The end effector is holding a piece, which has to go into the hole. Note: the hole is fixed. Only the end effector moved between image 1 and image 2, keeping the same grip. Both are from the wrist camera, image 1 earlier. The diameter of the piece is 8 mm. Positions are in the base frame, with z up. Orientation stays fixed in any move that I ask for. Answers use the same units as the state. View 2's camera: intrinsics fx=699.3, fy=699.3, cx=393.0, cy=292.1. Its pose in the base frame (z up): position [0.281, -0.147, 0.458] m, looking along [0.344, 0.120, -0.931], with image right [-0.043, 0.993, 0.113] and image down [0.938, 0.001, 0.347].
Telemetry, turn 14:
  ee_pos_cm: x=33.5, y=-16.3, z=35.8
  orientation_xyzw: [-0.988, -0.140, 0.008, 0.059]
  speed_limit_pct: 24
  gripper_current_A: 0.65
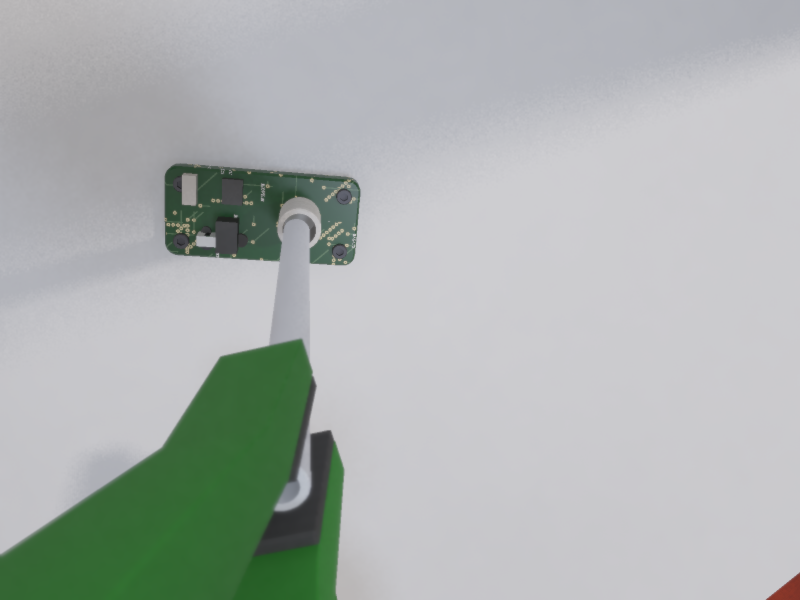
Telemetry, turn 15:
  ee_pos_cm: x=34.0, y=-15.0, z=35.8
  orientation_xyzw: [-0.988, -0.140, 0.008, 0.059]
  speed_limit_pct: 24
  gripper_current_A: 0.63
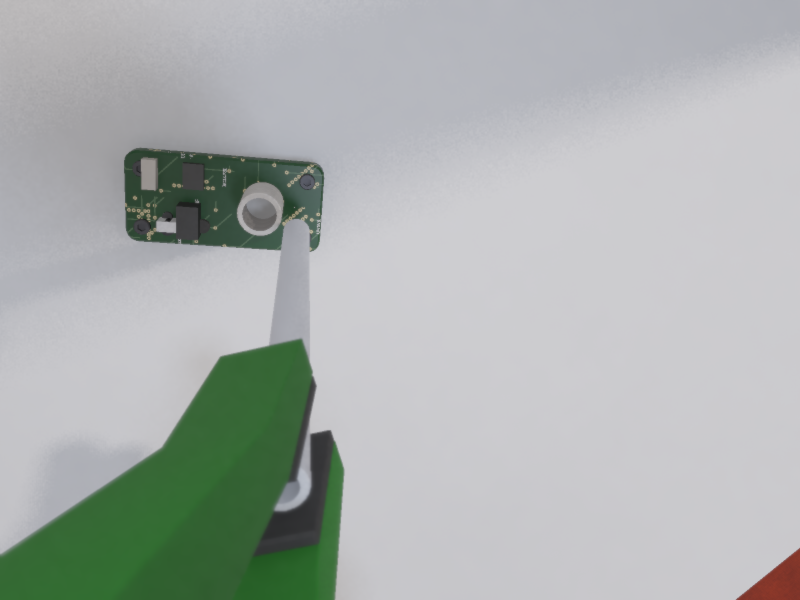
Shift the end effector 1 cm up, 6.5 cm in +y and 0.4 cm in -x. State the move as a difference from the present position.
x=-0.4, y=6.5, z=1.0
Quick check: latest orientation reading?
[-0.988, -0.140, 0.008, 0.059]
